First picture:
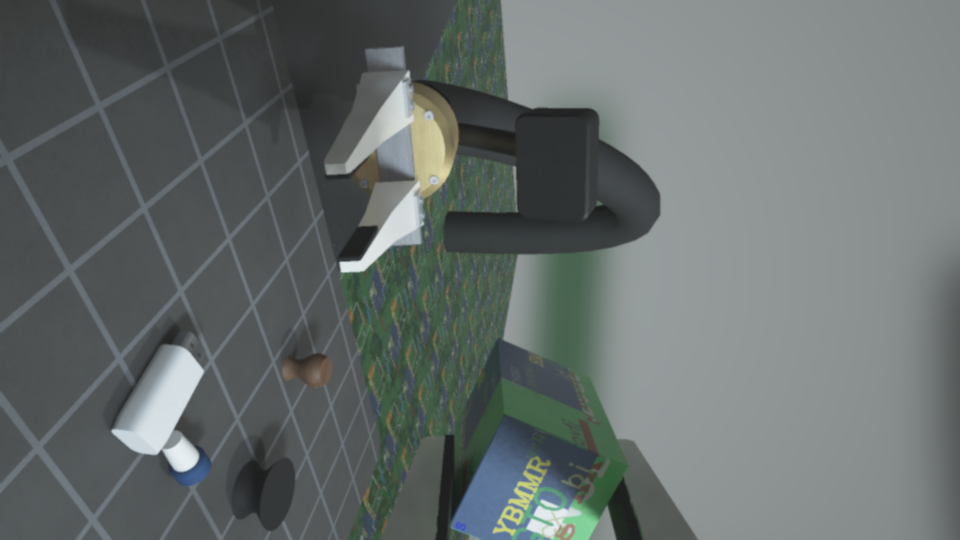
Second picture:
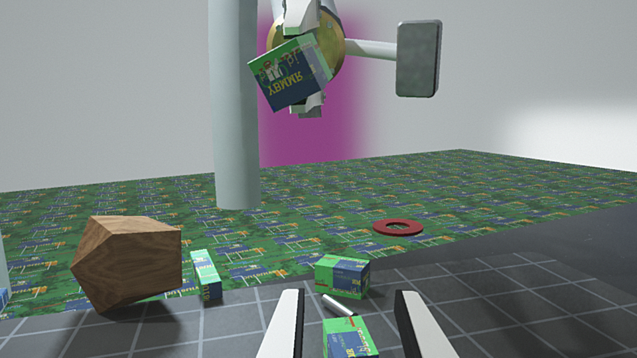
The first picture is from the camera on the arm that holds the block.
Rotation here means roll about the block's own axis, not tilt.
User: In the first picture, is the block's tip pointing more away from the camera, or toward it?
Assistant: away
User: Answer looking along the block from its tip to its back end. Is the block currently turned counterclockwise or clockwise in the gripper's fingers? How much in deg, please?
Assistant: 24° counterclockwise
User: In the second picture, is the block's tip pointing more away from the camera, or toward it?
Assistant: toward
